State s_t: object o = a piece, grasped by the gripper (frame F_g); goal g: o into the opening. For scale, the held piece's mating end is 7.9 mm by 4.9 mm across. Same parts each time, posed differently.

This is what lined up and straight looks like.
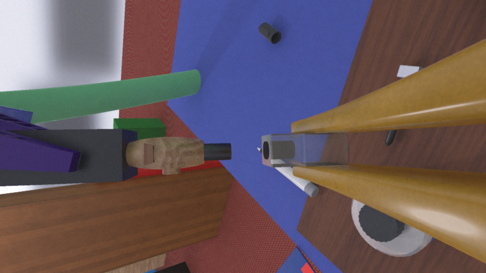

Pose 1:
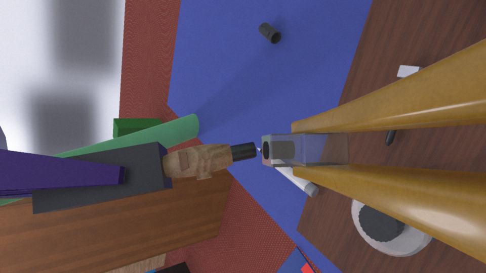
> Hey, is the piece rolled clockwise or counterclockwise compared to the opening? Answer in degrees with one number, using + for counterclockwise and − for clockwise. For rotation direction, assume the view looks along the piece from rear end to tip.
10

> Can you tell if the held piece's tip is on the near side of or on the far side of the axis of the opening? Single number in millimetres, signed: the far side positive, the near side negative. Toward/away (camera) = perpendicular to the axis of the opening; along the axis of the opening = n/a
5.8

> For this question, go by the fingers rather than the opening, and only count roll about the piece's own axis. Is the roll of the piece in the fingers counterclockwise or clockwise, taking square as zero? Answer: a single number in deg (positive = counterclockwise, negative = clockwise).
0
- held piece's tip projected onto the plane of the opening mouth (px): (261, 149)

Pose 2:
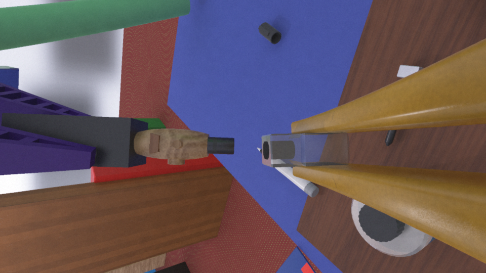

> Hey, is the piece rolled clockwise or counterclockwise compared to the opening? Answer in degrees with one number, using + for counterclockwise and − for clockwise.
0

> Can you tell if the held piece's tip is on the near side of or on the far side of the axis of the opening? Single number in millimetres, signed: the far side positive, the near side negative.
1.0

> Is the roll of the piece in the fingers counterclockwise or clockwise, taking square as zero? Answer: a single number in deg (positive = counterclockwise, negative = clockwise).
17
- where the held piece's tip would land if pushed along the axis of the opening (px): (265, 145)

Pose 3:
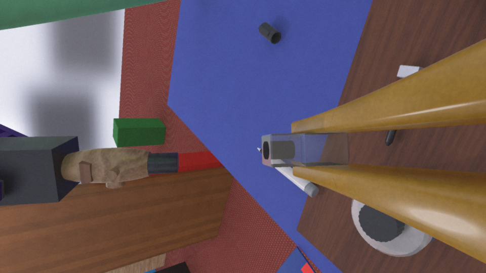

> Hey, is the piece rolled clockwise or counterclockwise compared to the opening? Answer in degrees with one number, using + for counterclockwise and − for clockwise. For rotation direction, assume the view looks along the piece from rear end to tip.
-15

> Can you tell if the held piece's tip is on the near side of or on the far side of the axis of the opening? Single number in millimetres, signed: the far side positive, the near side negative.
-0.1
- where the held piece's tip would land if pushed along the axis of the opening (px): (266, 159)

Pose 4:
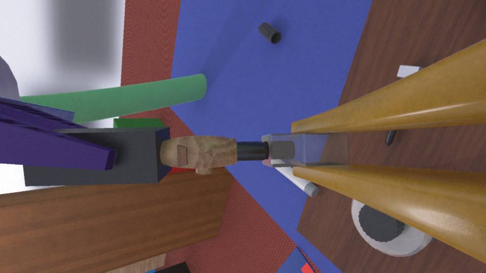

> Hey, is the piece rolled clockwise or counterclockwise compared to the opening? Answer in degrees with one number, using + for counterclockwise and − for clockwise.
-9

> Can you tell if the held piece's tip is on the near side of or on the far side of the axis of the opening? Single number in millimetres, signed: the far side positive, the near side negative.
-4.2

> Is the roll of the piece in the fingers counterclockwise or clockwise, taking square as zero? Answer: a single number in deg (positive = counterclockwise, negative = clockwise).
-9
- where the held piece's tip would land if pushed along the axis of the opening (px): (269, 150)

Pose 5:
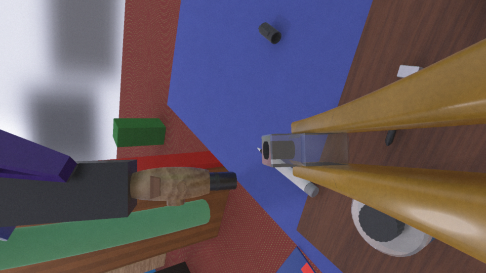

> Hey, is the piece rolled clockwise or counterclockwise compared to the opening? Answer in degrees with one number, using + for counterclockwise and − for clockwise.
0

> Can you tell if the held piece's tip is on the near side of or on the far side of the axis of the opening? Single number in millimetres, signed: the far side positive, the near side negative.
1.4

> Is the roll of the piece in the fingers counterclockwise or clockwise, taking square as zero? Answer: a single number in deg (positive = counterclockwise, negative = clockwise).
-31
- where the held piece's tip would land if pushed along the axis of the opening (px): (266, 178)
